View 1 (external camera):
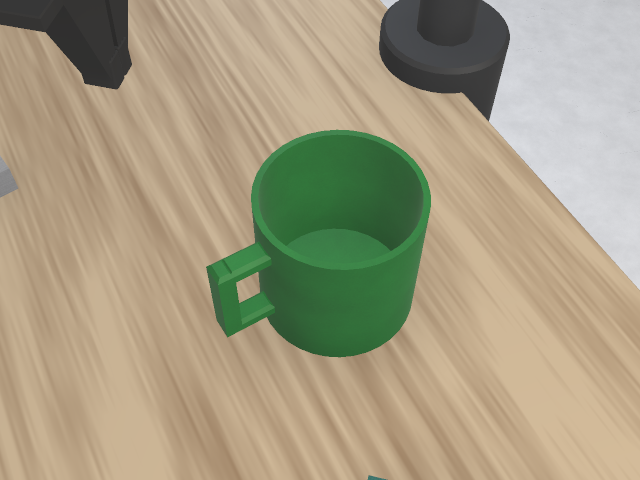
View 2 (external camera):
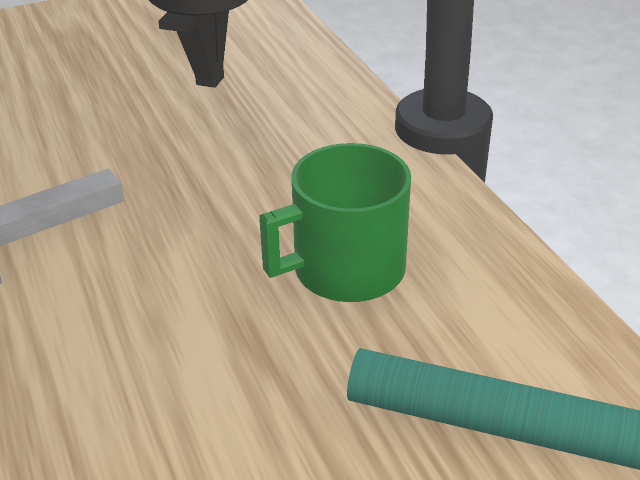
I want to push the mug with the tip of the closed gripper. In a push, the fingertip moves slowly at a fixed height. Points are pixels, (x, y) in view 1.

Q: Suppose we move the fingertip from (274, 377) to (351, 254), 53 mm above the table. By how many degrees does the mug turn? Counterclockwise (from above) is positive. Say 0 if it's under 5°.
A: 22
